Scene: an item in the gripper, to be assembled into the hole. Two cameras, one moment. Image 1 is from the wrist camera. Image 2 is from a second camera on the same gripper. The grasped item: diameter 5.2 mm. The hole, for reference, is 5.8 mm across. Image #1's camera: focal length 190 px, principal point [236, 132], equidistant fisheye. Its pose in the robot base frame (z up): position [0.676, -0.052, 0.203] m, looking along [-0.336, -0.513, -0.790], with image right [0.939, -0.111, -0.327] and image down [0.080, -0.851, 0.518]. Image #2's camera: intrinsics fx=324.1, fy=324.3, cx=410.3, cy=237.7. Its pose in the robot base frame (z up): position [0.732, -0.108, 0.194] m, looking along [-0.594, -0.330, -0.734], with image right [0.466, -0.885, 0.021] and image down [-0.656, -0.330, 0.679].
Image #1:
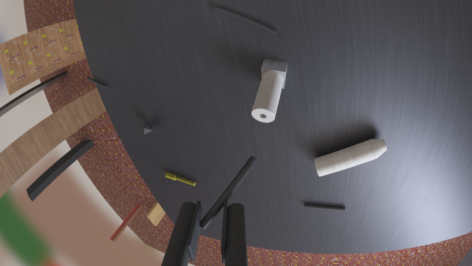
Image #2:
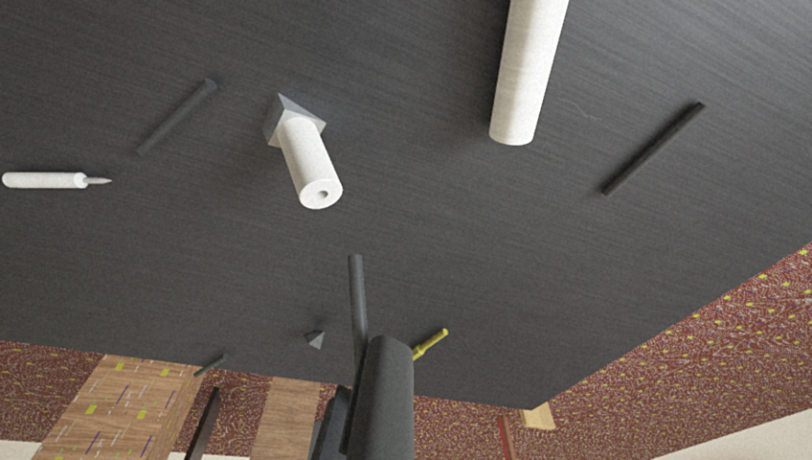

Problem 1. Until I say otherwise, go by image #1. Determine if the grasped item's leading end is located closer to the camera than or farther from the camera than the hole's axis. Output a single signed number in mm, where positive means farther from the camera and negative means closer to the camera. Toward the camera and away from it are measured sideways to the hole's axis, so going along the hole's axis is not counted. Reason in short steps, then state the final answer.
Image #1: leading end at [253, 158], hole at [262, 116]
Image #2: leading end at [354, 256], hole at [321, 195]
Let g be the gap along the axis, d the offset away from image #1's camera, and s the offset to the right in image #1
s ≈ 2.3 mm
In image #1 it looks 28.1 mm out along the axis: 0.85 g + 0.53 d - 0.01 s = 28.1
In image #2 it looks 3.0 mm across the axis (right is positive): 0.66 d + 0.75 s = 3.0
Solving: g = 31.9 mm, d = 1.9 mm
So: 1.9
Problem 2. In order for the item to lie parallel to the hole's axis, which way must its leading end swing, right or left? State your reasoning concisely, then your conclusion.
Leading end at [253, 158]
50 mm back along its center line: [206, 221]
If it were straight, that would be at [230, 233]
The difference has a component of 26.4 px left
At about 1.69 px/mm, that's 26.4 / 1.69 = 15.6 mm
Its back end leans asin(15.6 / 50) = 18° that way, so its leading end points right
So: Left
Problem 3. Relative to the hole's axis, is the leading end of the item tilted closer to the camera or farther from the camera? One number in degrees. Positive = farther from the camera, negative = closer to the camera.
5
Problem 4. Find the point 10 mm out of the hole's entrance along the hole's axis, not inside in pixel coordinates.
[259, 127]
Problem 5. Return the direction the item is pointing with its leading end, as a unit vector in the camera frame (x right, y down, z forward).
[0.58, -0.69, 0.43]
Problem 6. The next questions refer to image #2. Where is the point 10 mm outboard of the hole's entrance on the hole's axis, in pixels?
[328, 213]
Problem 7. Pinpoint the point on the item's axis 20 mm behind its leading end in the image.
[358, 311]
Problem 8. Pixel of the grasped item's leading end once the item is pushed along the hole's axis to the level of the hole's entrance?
[328, 192]
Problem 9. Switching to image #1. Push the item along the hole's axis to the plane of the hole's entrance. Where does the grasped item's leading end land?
[265, 118]
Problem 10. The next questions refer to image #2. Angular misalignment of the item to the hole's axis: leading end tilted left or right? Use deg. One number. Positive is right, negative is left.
17
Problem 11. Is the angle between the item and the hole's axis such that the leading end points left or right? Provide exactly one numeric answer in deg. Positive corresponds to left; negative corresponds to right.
-17
